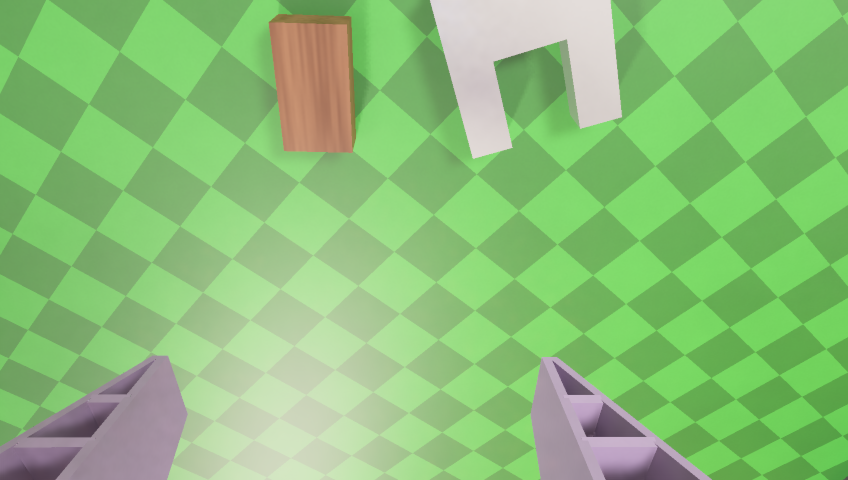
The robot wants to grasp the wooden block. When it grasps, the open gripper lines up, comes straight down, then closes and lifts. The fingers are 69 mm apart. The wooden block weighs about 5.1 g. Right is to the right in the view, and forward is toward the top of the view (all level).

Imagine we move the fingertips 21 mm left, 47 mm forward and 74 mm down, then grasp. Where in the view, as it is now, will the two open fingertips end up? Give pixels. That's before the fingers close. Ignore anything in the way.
(156, 42) and (421, 47)

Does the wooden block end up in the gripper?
No

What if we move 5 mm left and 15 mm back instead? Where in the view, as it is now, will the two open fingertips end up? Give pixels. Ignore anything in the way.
(171, 436) and (503, 436)

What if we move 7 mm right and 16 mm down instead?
(237, 327) and (551, 329)
